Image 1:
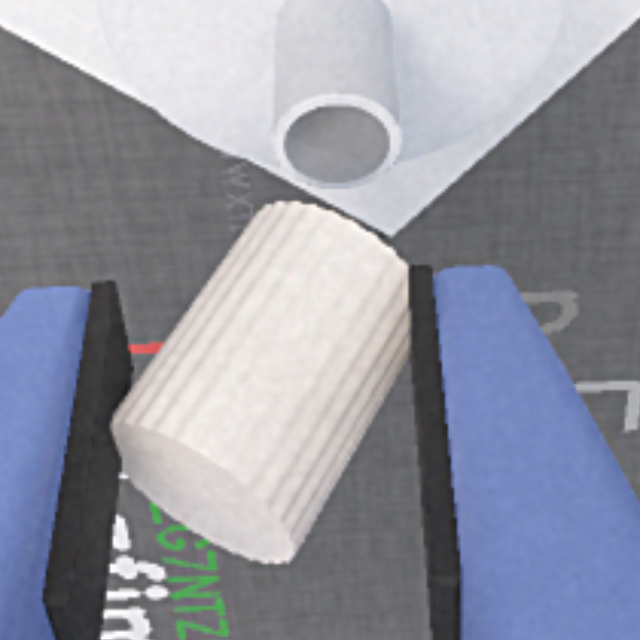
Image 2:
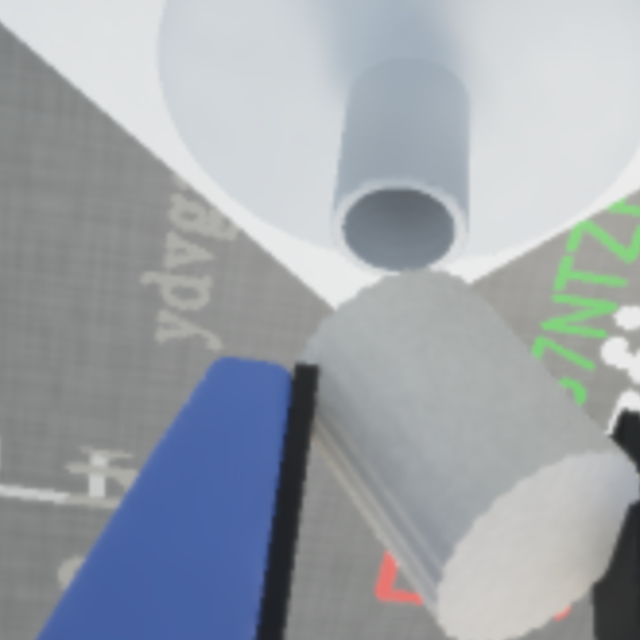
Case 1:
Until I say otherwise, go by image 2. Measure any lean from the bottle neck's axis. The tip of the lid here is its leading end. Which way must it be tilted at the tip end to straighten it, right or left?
right
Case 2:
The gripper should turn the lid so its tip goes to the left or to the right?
So the tip goes to the right.
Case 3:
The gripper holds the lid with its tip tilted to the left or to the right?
The tip is tilted to the left.
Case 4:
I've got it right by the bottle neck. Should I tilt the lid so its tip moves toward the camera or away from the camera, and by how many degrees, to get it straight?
Tip toward the camera, 5.6°
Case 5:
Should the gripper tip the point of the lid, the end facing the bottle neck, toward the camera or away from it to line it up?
Toward the camera
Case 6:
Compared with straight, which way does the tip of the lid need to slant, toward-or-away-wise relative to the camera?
Toward the camera
